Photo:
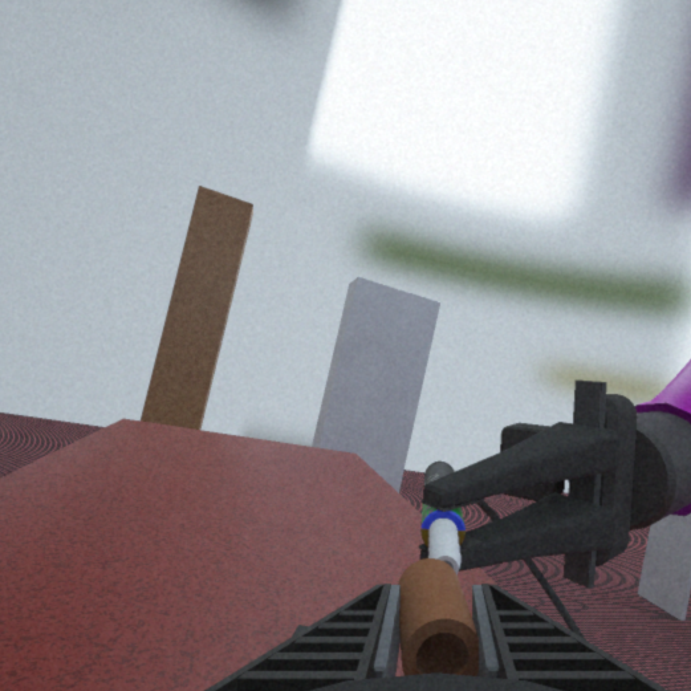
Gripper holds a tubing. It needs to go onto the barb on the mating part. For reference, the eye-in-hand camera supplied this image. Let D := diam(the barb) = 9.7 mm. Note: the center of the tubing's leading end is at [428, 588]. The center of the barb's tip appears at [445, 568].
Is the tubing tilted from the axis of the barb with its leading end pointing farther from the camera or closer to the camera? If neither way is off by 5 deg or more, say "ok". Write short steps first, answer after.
Leading end at [428, 588]
20 mm back along its center line: [438, 640]
If it were straight, that would be at [427, 640]
The difference has a component of 0.9 px farther from the camera
At about 4.89 px/mm, that's 0.9 / 4.89 = 0.2 mm
Its back end leans asin(0.2 / 20) = 1° that way, so its leading end points closer to the camera
Final answer: ok
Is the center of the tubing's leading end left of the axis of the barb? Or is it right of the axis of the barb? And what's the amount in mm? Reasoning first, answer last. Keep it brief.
Leading end at [428, 588], barb at [445, 568]
Gap along the axis ≈ 15.9 mm
Pushed straight on, it lands at [429, 559]
Its miss has a component of 15.9 px left
Scale that way ≈ 3.55 px/mm
Offset = 15.9 / 3.55 = 4.5 mm
Final answer: 4.5 mm left
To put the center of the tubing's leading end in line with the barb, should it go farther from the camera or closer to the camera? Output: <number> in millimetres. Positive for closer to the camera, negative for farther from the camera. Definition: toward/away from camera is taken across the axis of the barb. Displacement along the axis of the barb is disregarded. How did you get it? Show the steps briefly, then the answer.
Leading end at [428, 588], barb at [445, 568]
Gap along the axis ≈ 15.9 mm
Pushed straight on, it lands at [429, 559]
Its miss has a component of 10.0 px closer to the camera
Scale that way ≈ 3.5 px/mm
Offset = 10.0 / 3.5 = 2.9 mm
Final answer: -2.9
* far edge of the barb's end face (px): [445, 582]
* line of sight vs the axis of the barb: 26 deg
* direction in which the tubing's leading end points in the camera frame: [-0.12, -0.04, 0.99]
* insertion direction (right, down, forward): [-0.01, -0.03, 1.00]
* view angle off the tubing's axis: 29 deg
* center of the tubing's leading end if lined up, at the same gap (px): [447, 599]
